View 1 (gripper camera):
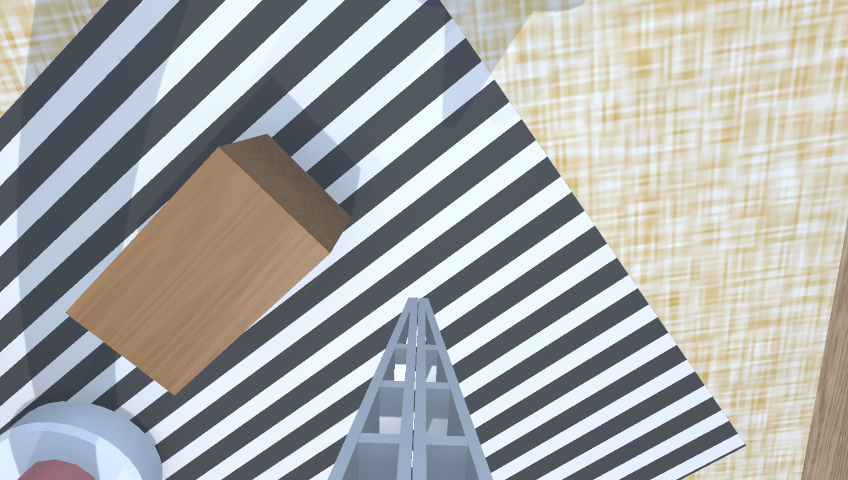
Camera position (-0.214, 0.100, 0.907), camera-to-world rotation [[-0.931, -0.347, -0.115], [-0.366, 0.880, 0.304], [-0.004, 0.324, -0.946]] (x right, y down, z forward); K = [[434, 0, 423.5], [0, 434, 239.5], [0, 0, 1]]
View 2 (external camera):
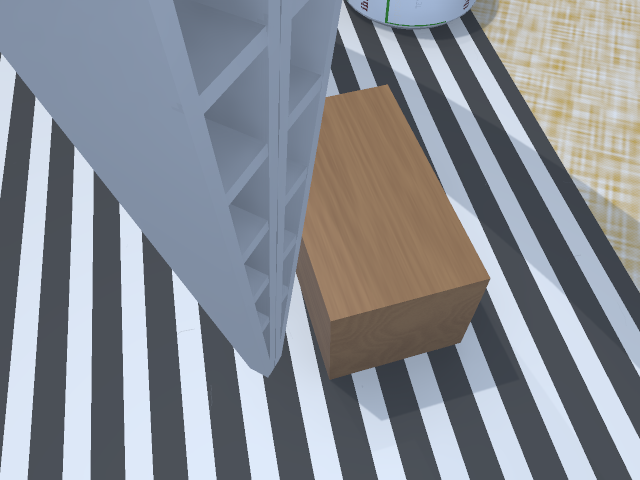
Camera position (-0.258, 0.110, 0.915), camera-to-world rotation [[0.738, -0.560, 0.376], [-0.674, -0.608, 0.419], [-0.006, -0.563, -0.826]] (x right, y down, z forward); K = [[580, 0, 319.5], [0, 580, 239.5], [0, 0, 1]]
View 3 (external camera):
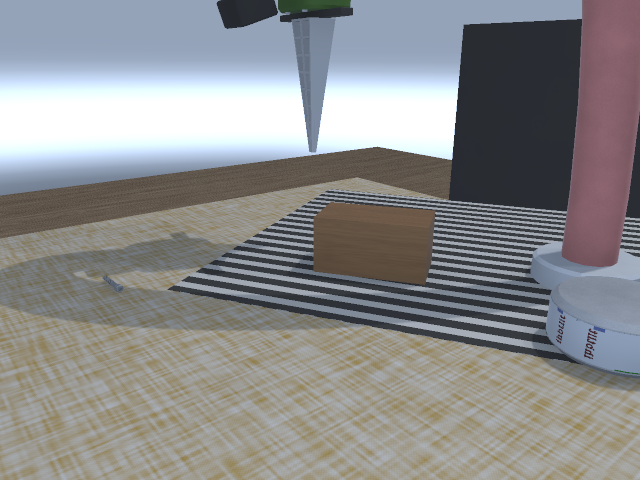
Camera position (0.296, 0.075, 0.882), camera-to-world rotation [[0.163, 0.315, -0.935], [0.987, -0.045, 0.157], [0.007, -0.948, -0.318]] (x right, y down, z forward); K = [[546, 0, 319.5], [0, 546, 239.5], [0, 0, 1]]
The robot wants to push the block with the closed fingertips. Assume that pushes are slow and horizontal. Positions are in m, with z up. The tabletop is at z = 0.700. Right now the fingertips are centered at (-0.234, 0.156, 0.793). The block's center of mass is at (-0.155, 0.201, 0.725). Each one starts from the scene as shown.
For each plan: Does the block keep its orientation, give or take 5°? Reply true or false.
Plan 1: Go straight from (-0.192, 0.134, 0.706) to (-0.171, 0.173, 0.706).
true
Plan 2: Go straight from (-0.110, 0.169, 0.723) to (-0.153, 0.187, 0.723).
false
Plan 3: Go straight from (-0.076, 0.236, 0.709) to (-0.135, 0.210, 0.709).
false
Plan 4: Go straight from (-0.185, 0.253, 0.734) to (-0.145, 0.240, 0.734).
false
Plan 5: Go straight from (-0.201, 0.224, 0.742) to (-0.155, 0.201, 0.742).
true
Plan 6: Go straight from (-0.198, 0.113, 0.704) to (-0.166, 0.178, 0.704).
true
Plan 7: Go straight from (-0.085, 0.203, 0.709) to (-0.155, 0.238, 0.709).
false
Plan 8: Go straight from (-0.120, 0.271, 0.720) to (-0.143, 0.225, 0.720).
true
